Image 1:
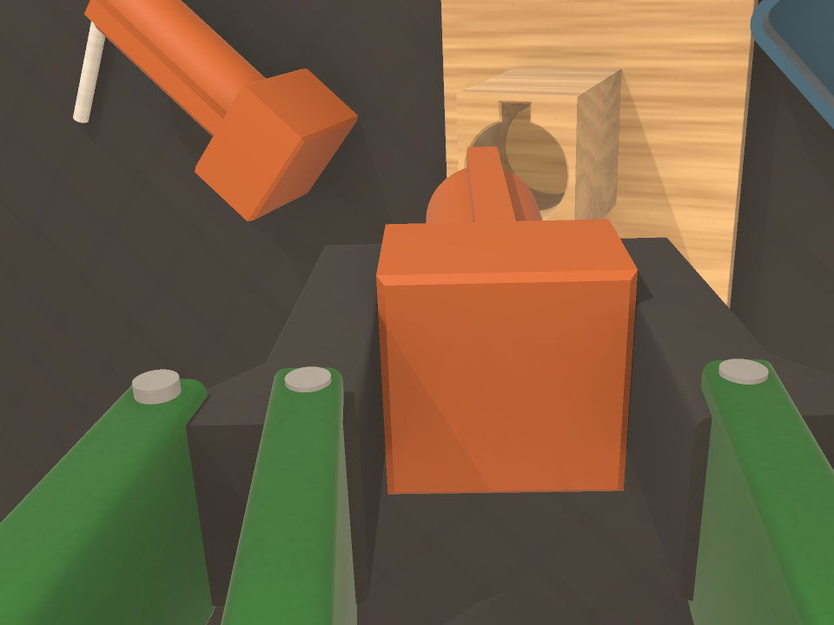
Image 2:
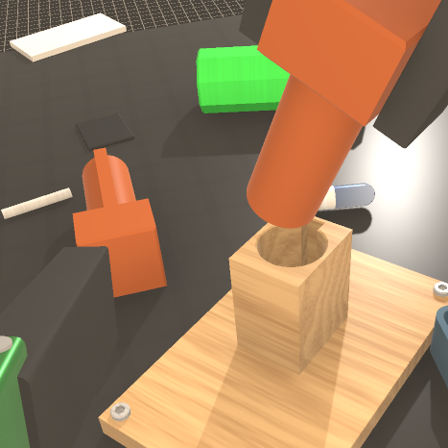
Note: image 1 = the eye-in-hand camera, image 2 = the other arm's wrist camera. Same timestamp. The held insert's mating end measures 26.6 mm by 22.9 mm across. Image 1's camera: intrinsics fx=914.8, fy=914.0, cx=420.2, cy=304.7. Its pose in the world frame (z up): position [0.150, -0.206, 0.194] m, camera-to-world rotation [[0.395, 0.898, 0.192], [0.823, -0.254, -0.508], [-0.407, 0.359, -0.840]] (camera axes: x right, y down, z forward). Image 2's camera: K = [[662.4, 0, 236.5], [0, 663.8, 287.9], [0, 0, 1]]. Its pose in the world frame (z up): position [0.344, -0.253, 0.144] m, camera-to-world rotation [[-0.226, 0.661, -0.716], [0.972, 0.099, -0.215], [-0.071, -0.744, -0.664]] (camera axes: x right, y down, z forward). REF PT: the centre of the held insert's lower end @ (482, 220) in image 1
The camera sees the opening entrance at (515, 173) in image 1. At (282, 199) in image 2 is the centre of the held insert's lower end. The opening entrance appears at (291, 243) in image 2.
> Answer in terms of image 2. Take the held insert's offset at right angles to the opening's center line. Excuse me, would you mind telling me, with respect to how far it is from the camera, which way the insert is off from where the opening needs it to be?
Too near the camera
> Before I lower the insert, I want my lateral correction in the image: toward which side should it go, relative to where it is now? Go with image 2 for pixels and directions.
The right.
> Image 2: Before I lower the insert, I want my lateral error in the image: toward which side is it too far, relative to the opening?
The left.
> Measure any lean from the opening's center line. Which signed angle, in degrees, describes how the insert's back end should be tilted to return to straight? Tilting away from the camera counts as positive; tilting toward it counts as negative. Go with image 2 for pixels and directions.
+14°
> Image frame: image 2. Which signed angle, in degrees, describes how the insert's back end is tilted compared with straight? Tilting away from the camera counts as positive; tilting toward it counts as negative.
-14°
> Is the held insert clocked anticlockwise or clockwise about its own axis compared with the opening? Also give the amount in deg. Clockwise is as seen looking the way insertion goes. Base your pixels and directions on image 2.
1° clockwise
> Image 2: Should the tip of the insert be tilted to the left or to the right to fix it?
The tip should be tilted to the right.
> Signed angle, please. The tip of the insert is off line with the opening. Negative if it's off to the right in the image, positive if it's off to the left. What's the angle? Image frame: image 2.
19°
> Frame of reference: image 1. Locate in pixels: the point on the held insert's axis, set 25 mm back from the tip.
(488, 262)
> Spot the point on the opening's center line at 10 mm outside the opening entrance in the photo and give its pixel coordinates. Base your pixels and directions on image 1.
(500, 185)
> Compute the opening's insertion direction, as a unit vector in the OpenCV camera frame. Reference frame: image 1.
[0.41, -0.36, 0.84]
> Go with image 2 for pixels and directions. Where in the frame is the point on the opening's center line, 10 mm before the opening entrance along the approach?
(291, 219)
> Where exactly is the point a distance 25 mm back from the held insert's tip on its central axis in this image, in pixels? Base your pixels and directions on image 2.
(308, 140)
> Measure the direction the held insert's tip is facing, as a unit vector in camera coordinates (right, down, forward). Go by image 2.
[-0.24, 0.54, 0.80]
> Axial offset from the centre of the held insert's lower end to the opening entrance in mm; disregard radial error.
20.6 mm
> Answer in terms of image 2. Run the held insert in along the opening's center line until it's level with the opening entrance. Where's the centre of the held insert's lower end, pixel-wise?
(283, 251)
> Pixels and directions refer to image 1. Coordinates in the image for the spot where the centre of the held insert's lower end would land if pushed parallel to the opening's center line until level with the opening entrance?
(514, 194)
